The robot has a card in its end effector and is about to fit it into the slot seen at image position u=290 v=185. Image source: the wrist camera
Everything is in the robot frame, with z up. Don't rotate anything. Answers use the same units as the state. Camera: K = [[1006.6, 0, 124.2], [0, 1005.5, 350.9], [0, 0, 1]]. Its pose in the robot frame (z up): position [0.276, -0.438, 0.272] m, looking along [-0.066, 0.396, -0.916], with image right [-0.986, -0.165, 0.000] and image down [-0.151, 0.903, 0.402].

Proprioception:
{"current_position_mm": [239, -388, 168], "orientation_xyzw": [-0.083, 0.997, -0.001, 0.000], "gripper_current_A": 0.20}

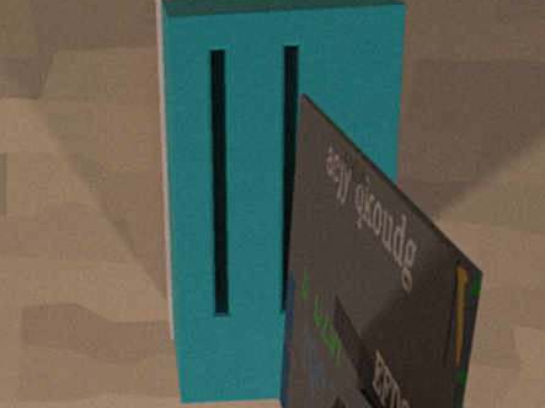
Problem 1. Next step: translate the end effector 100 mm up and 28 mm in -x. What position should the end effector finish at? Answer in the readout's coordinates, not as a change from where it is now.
[211, -388, 268]
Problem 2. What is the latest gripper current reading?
0.20 A
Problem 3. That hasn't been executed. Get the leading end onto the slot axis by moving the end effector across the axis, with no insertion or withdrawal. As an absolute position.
[233, -390, 168]
